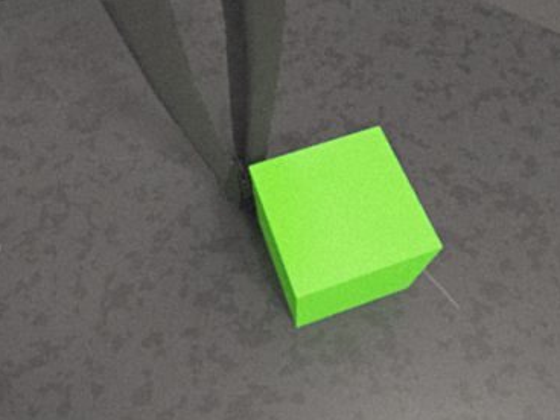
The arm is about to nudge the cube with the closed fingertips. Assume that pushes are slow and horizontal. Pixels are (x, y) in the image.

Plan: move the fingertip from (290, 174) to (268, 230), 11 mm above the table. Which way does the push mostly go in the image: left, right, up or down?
down

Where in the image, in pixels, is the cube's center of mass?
(335, 232)

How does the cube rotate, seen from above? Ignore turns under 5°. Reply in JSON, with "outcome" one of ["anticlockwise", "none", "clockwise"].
{"outcome": "anticlockwise"}
